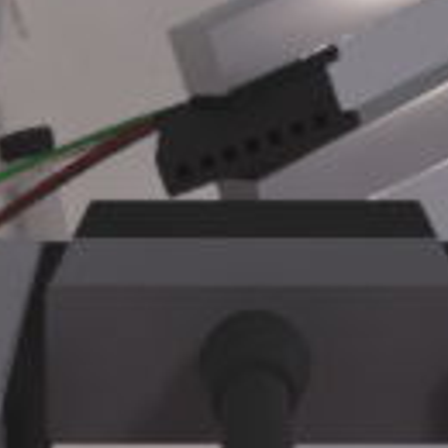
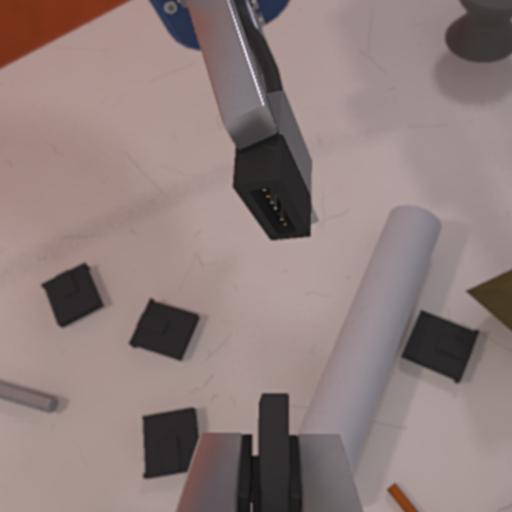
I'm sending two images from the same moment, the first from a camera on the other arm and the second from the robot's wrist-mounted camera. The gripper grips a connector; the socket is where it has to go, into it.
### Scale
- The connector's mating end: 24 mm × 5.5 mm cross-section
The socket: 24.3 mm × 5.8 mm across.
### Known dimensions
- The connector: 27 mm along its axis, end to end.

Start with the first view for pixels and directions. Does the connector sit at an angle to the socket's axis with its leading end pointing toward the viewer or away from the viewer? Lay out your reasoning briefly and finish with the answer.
Leading end at [251, 146]
20 mm back along its center line: [245, 111]
If it were straight, that would be at [252, 115]
The difference has a component of 3.8 px toward the viewer
At about 7.18 px/mm, that's 3.8 / 7.18 = 0.5 mm
Its back end leans asin(0.5 / 20) = 1° that way, so its leading end points away from the viewer
=> away

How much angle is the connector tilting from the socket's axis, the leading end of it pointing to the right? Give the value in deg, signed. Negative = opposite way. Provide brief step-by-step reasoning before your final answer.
Leading end at [251, 146]
20 mm back along its center line: [245, 111]
If it were straight, that would be at [252, 115]
The difference has a component of 6.4 px to the left
At about 7.21 px/mm, that's 6.4 / 7.21 = 0.9 mm
Its back end leans asin(0.9 / 20) = 3° that way, so its leading end points to the right
=> 3

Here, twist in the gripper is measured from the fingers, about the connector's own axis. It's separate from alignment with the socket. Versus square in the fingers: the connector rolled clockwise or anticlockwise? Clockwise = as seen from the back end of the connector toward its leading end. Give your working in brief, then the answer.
Across its leading end, its midline runs from [160, 179] to [342, 112]
Square in the fingers, that would run from [159, 175] to [344, 116]
So it's rolled about 3° clockwise
=> clockwise

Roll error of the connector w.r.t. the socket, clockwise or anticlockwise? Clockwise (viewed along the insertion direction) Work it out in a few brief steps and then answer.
Across its leading end, its midline runs from [160, 179] to [342, 112]
Matched to the socket, that would run from [154, 146] to [348, 145]
So it's rolled about 20° clockwise
=> clockwise

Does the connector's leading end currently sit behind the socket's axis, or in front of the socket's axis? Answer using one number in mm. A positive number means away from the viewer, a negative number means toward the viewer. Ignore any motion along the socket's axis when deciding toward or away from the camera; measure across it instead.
-1.0

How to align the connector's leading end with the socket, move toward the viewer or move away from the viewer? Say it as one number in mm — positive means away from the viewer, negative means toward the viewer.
1.0
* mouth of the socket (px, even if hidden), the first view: [255, 264]
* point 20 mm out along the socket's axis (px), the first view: [255, 206]
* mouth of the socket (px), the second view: [275, 213]
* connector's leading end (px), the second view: [272, 398]
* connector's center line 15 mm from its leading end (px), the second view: [272, 469]
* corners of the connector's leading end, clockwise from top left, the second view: [261, 392], [289, 392], [280, 402], [258, 402]
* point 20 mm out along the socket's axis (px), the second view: [272, 289]
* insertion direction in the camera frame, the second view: [0.05, -0.95, 0.32]
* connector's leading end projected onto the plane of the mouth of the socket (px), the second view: [279, 213]
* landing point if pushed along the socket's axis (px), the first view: [250, 254]

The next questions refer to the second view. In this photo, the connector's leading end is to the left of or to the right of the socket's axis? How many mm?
1.0 mm right

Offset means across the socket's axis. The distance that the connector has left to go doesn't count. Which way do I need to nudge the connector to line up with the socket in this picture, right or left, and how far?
Left, 1.0 mm
